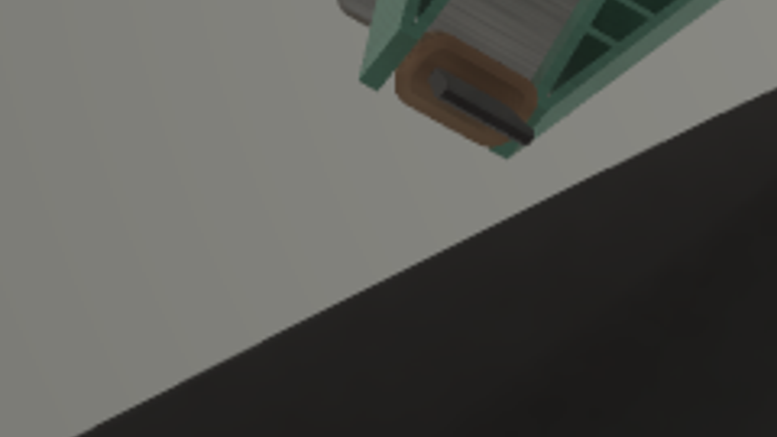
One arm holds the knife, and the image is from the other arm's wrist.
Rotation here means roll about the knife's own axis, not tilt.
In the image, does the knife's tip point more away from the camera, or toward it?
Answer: Toward
